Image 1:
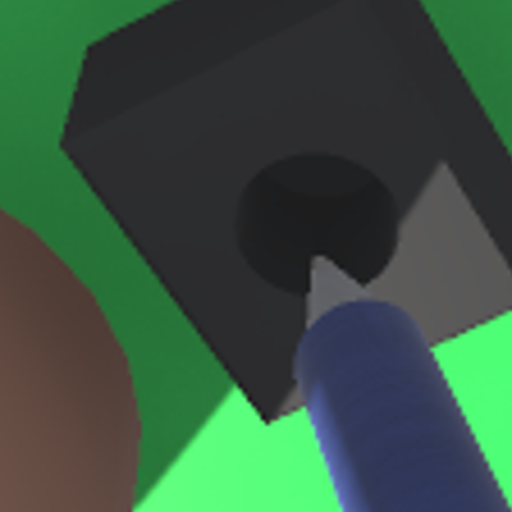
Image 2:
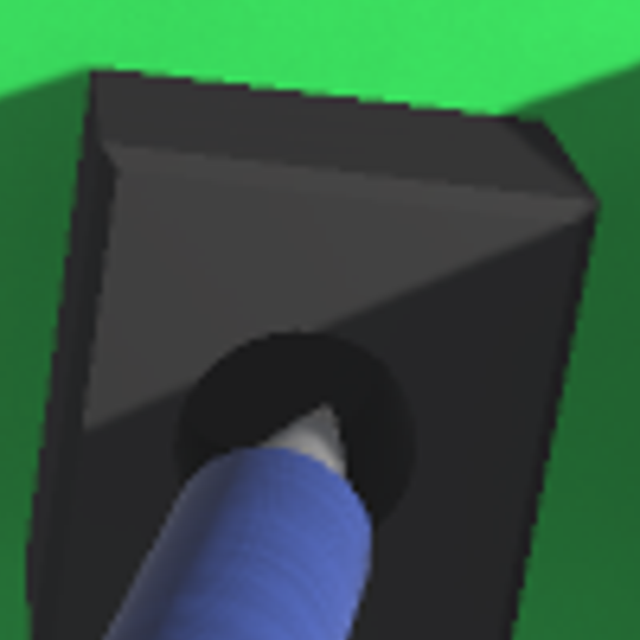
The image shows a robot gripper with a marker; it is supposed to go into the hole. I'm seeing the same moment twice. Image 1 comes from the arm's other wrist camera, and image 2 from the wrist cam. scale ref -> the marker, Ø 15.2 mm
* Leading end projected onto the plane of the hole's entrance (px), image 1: (319, 255)
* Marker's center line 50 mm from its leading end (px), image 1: (397, 446)
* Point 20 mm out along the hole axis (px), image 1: (312, 313)
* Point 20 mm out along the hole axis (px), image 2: (318, 534)
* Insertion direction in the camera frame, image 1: [-0.07, -0.58, 0.81]

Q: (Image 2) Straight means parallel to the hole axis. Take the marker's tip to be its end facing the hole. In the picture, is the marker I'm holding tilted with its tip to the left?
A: No

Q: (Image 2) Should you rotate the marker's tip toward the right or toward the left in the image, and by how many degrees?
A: Toward the left, 13°

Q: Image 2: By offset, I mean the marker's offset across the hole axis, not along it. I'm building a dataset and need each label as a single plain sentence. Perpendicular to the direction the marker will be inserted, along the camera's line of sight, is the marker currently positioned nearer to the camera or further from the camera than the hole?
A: It is positioned nearer to the camera.

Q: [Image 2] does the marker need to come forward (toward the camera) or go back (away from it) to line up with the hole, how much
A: back, 3 mm
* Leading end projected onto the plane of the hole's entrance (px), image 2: (323, 410)

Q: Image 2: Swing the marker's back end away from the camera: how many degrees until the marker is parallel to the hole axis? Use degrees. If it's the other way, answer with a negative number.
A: 4

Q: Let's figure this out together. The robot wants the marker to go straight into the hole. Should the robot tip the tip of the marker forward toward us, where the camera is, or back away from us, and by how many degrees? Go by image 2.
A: Forward toward us, 4 degrees.

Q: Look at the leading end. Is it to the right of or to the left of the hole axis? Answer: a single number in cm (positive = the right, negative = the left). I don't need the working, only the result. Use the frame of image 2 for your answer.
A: 0.3

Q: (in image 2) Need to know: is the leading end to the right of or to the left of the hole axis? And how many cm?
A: Right, 0.3 cm
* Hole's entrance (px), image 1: (317, 227)
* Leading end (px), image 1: (319, 260)
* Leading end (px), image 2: (325, 415)
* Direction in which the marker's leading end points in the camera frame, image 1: [-0.26, -0.45, 0.86]
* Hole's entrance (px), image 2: (295, 447)
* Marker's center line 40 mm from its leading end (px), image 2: (248, 594)
